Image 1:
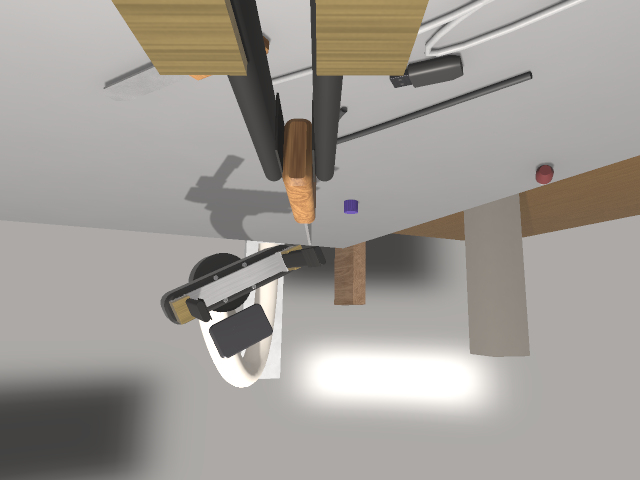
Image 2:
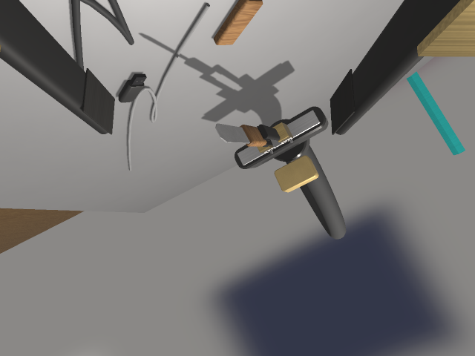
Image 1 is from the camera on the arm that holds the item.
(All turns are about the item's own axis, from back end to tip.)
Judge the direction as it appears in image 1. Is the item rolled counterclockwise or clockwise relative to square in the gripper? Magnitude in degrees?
Clockwise, 1.0°
